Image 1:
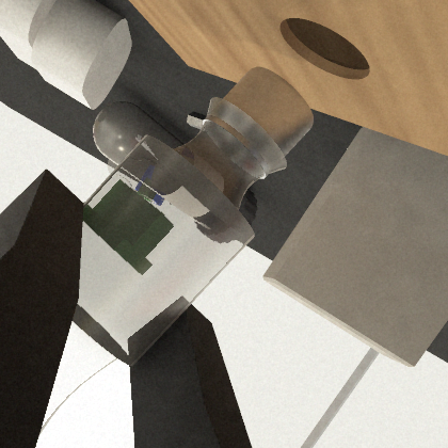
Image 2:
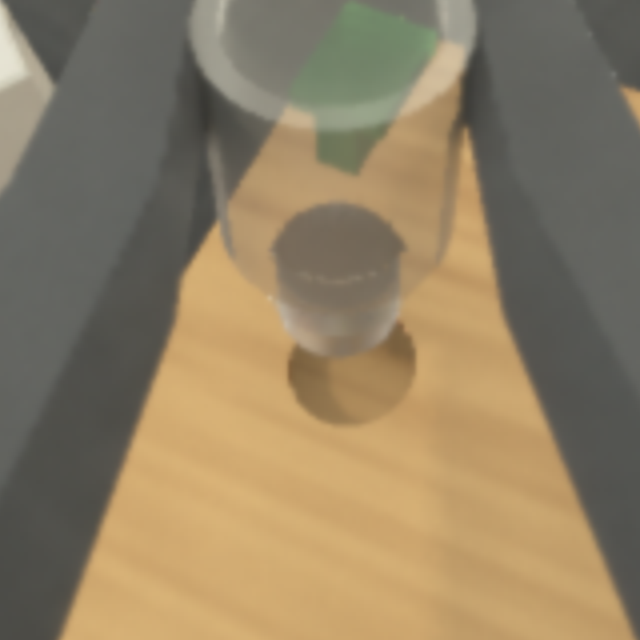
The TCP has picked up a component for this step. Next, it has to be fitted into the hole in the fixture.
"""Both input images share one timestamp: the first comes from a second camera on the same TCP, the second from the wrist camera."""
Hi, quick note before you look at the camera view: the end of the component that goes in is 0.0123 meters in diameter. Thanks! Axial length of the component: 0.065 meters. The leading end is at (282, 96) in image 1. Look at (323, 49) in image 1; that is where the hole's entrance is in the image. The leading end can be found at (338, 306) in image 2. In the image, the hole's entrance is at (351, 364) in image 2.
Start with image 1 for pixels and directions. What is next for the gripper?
Swing the component's tail end 10.3° right and 2.9° away from the camera, pivoting on its leading end. Shift the component 0.0013 m right and 0.0027 m toward the camera. Then guide it straight in.
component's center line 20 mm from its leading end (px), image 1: (186, 200)
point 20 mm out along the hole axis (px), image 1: (243, 174)
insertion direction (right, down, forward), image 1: [0.53, -0.84, -0.13]
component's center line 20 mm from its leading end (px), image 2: (336, 195)
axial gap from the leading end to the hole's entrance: 0.0074 m
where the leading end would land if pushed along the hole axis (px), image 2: (351, 338)
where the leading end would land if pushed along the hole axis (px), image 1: (311, 50)

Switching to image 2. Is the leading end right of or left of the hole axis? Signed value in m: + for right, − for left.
+0.0011

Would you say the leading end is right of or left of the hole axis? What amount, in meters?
right, 0.0011 m

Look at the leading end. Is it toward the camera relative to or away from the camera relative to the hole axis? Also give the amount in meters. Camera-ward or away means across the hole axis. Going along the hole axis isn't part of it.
away, 0.0028 m

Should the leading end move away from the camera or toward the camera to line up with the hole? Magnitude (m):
toward, 0.0028 m
